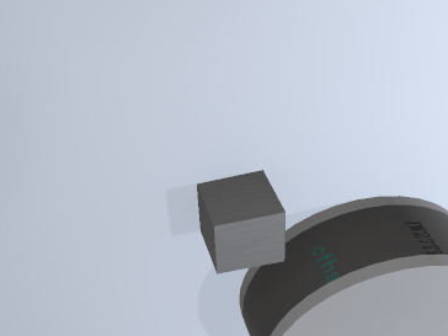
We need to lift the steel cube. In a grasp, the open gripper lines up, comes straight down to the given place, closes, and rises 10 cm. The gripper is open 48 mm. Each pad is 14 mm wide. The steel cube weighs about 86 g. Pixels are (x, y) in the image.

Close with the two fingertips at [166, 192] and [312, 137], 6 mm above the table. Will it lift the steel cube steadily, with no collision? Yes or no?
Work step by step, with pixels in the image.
Way in: clear.
The fingers overlap it by 16 mm from their tips.
They meet a corner or a slope.
That's too steep for friction to hold.
Answer: No
